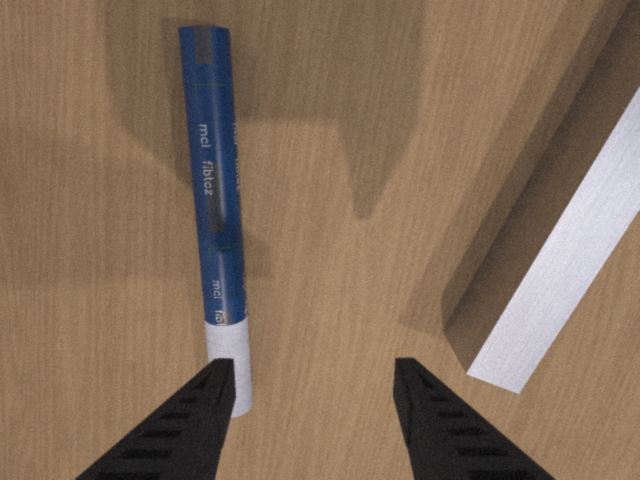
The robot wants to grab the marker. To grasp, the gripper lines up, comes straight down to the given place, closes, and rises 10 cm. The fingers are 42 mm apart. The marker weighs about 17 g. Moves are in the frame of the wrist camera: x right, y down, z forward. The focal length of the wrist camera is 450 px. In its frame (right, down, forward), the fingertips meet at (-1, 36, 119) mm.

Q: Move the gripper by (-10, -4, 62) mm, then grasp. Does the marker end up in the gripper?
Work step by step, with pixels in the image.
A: Open fingertips: (240, 320) and (344, 320)
Their height above the table: 1 mm
Way in: a finger hits the marker at (224, 353).
Answer: No

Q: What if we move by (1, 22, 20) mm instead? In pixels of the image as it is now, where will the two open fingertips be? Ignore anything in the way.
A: (251, 428) and (387, 427)

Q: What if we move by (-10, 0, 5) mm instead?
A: (203, 372) and (355, 371)

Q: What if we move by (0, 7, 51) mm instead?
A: (260, 354) and (371, 354)

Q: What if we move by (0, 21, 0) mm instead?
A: (235, 456) and (393, 455)

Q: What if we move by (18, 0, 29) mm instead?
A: (305, 350) and (433, 350)

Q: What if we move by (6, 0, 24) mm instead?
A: (267, 354) and (400, 354)
